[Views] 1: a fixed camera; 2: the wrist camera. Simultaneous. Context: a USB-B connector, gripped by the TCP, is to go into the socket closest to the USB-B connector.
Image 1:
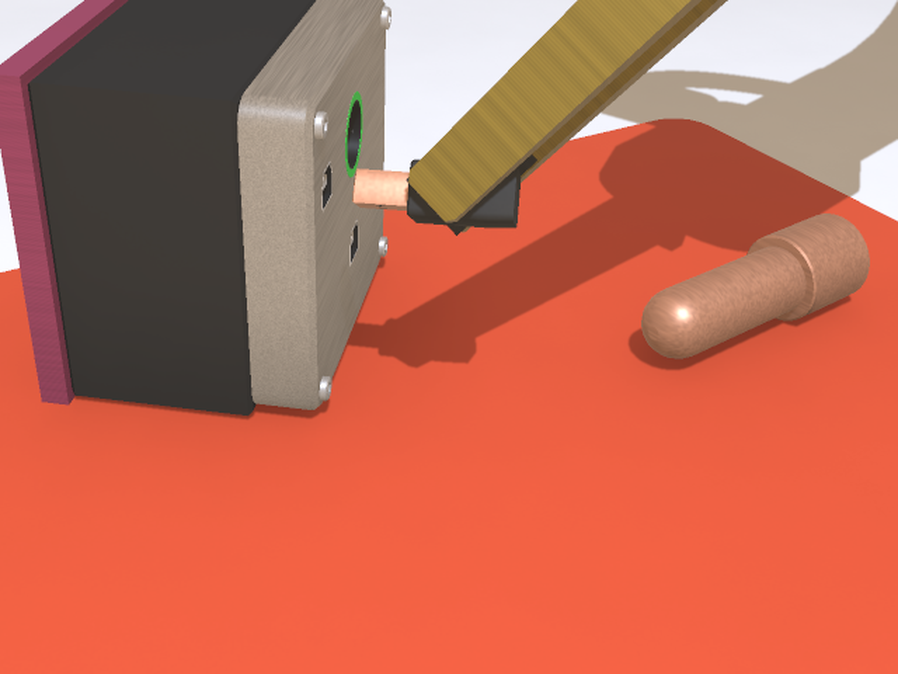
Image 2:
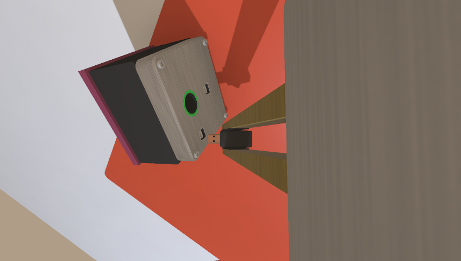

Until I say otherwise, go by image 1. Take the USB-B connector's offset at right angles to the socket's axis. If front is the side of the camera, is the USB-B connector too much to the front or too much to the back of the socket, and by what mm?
Too much to the front, 4 mm.

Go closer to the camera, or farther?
Farther.

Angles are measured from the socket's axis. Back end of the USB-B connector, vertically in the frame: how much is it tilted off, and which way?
2°, up

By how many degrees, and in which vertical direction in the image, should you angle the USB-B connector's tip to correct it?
2° up

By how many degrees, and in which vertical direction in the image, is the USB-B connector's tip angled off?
2° down
